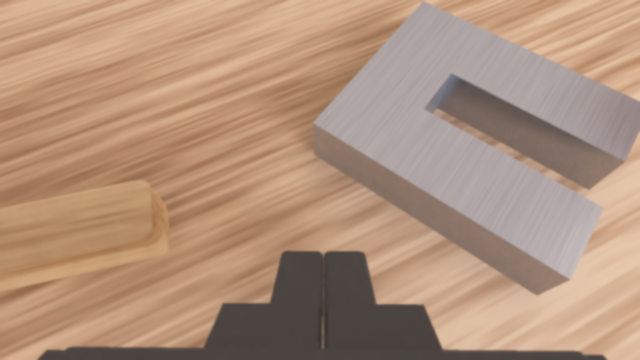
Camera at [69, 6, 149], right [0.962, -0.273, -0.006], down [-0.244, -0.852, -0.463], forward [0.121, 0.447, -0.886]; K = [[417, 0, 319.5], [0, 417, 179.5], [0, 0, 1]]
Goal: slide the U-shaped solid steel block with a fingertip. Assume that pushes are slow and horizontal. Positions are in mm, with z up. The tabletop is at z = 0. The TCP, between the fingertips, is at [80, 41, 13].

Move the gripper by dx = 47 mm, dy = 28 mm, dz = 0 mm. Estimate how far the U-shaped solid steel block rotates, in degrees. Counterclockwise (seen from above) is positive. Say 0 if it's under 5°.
0
